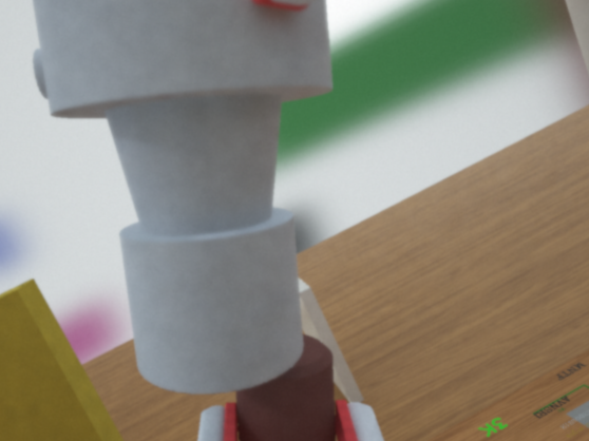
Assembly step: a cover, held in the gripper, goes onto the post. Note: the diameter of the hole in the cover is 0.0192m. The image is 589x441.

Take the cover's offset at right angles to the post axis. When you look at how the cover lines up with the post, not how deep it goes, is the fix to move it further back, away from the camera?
Yes
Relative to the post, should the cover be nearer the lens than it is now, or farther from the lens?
Farther
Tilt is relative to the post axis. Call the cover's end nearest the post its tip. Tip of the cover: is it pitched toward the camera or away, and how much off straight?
Away, 1.5°
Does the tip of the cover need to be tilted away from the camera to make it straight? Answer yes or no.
no
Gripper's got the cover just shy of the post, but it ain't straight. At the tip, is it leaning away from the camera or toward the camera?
Away
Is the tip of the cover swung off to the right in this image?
Yes.
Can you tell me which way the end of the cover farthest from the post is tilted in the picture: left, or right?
Left
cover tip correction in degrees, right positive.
-2.0
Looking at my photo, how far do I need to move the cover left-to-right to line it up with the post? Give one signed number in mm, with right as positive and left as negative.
+11.0 mm
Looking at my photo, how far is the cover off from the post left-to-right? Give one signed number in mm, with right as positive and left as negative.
-11.0 mm
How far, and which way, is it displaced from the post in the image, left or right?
11.0 mm left
